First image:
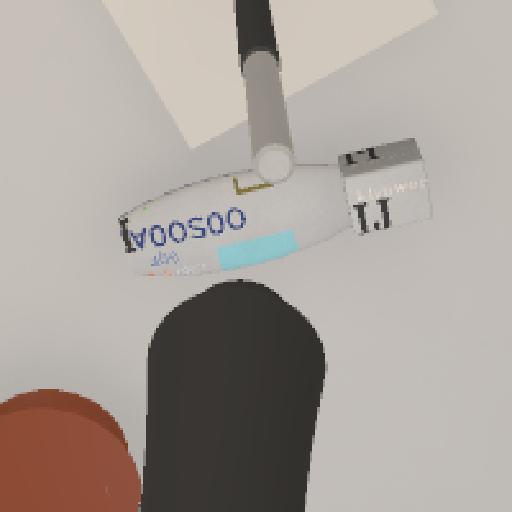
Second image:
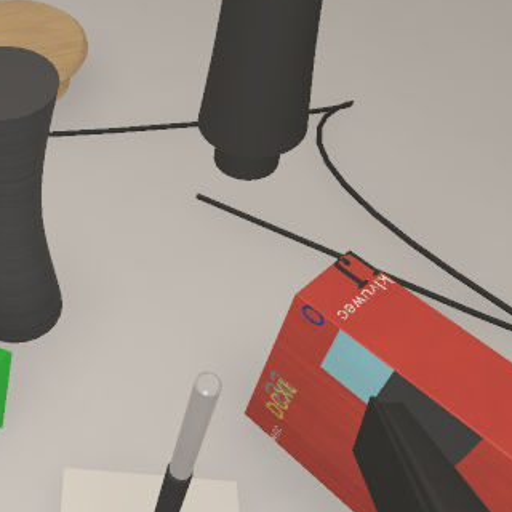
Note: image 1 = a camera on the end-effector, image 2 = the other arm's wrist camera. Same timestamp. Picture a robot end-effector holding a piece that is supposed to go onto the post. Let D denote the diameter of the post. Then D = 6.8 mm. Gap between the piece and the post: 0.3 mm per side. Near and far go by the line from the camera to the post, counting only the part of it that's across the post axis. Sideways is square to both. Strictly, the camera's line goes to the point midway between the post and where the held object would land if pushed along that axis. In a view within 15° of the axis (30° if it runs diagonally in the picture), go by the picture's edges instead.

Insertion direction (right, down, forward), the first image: [0.05, -0.51, 0.86]
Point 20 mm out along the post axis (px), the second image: [223, 338]
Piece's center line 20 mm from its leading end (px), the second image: [260, 70]
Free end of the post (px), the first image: [274, 166]
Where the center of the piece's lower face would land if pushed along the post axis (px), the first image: [228, 126]

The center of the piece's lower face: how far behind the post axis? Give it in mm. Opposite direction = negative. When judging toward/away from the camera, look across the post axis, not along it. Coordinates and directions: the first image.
-7
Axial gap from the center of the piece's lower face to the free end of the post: 67 mm
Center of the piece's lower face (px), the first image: [240, 325]
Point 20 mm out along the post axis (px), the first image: [281, 215]
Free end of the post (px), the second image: [208, 382]

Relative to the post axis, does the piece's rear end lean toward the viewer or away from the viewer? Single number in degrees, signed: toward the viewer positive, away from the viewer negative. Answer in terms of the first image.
-1.0
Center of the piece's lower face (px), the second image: [245, 159]
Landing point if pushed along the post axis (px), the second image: [193, 349]
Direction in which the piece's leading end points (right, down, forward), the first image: [0.12, -0.53, 0.84]

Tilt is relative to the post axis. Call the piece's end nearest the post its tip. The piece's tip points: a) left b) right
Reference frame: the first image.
b

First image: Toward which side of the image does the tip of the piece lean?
Right
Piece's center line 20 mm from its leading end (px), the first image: [230, 424]
